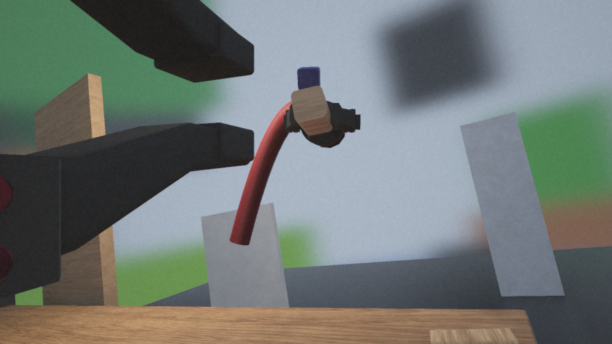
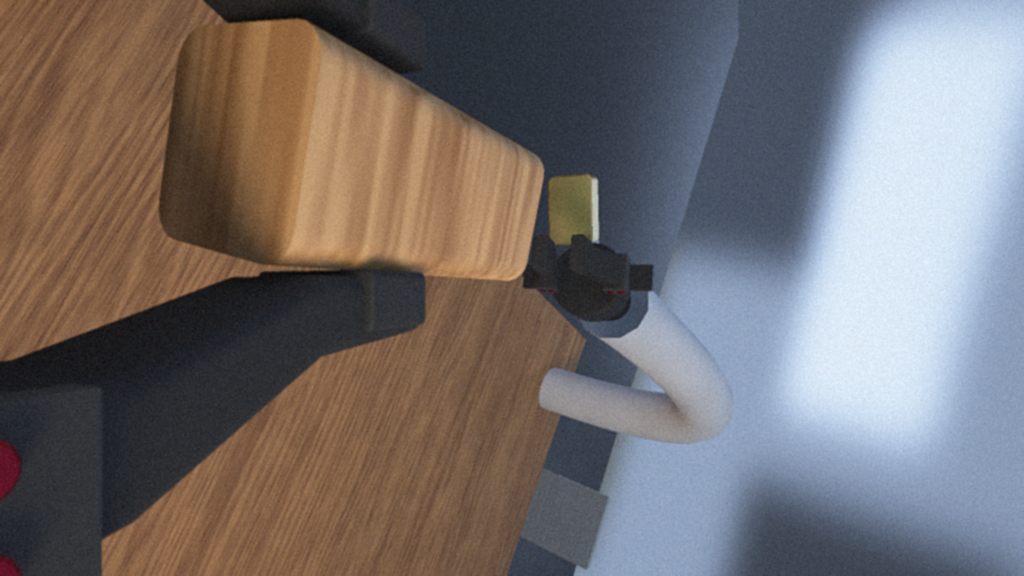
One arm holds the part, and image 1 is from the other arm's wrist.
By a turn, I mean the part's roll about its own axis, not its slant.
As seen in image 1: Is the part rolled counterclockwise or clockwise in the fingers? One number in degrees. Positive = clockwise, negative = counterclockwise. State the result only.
-12
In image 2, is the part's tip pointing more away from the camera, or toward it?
Away
